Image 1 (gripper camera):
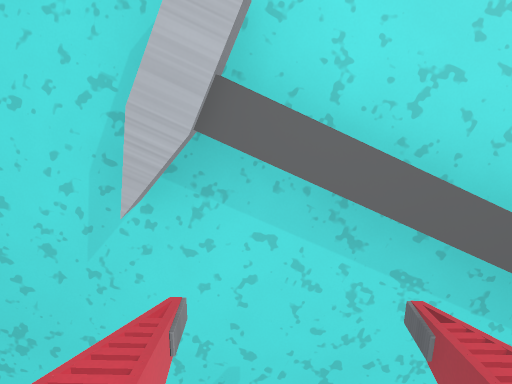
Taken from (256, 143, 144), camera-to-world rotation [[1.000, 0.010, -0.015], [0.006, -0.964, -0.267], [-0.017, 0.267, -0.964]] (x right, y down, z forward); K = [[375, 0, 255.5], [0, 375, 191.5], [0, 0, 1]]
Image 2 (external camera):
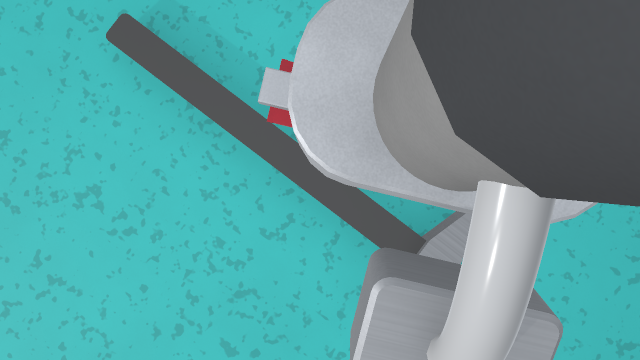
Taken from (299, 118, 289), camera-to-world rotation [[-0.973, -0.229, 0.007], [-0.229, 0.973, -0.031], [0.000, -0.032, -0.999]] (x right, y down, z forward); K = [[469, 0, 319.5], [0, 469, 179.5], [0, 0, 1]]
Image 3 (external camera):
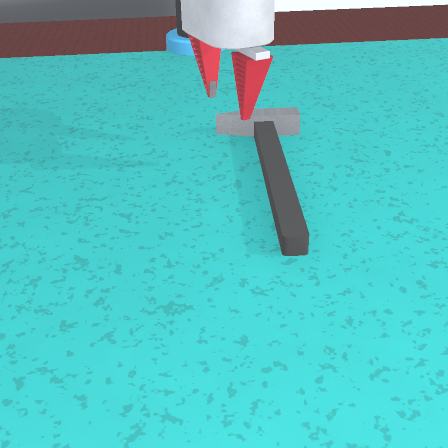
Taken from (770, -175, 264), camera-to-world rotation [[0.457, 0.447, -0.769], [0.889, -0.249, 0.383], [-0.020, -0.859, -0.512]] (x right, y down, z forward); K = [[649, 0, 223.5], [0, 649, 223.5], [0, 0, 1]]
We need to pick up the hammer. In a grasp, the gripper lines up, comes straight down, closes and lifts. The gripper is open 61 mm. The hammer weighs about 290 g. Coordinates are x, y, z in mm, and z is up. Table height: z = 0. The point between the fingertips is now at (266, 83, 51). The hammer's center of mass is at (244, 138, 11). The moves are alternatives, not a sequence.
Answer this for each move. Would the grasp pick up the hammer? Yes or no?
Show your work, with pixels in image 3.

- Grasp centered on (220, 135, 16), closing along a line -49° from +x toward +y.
Open fingertips: (242, 128) and (262, 107)
Their height above the table: 16 mm
Way in: clear.
The fingers overlap it by 6 mm from their tips.
Width at the pads: 23 mm
Once gripped, the pads press on it about 10° from head-on.
Weight: about 290 g
Center of mass: (266, 129), 23 mm horizontally from the middle of where it's gripped
The pads can hold that.
Answer: Yes

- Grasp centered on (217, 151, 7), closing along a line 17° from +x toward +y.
Open fingertips: (243, 113) and (286, 128)
Their height above the table: 7 mm
Way in: a finger hits the hammer at (289, 115).
Answer: No
